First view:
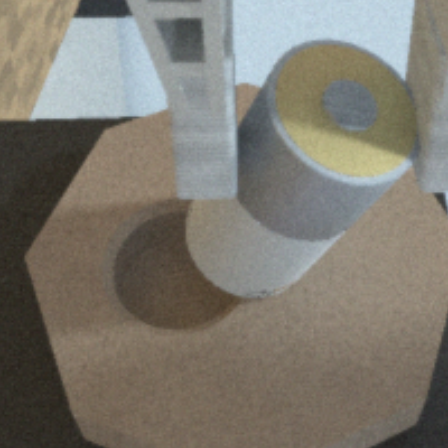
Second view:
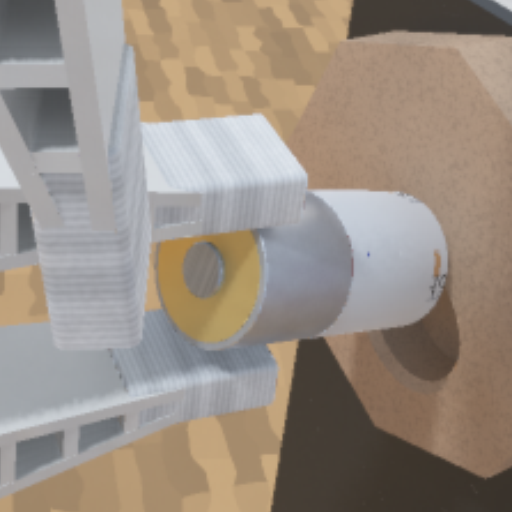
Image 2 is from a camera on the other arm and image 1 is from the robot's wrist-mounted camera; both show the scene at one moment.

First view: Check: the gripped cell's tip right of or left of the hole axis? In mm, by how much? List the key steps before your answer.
Leading end at [248, 235], hole at [178, 262]
Gap along the axis ≈ 4.3 mm
Pushed straight in, it lands at [248, 246]
Its miss has a component of 71.4 px right
Scale that way ≈ 4.99 px/mm
Offset = 71.4 / 4.99 = 14.3 mm
=> Right, 14.3 mm
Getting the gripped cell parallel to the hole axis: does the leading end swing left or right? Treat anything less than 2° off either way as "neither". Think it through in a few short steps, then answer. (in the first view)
Leading end at [248, 235]
50 mm back along its center line: [348, 107]
If it were straight, that would be at [243, 68]
The difference has a component of 98.6 px right
At about 6.49 px/mm, that's 98.6 / 6.49 = 15.2 mm
Its rear end leans asin(15.2 / 50) = 18° that way, so its leading end points left
=> Right
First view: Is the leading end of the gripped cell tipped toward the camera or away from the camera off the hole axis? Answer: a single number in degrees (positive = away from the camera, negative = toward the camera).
+9
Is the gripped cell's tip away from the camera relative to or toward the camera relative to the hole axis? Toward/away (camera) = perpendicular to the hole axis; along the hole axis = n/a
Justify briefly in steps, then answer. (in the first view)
The first view: leading end at [248, 235], hole at [178, 262]
The second view: leading end at [393, 258], hole at [407, 319]
Let g be the gap along the axis, d the offset away from the first view's camera, and s the offset to the right in the first view
s ≈ 14.3 mm
In the first view it looks 2.6 mm out along the axis: 0.49 g + 0.87 d - 0.07 s = 2.6
In the second view it looks -1.3 mm out along the axis: 0.81 g + 0.43 d - 0.39 s = -1.3
Solving: g = 4.4 mm, d = 1.7 mm
=> Away
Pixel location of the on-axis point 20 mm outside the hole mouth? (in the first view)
[169, 208]
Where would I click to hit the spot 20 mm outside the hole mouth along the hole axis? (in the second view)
[327, 348]
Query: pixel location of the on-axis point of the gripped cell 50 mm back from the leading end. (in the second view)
[206, 269]
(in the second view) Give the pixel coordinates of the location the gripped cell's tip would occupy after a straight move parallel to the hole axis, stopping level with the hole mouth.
[410, 253]
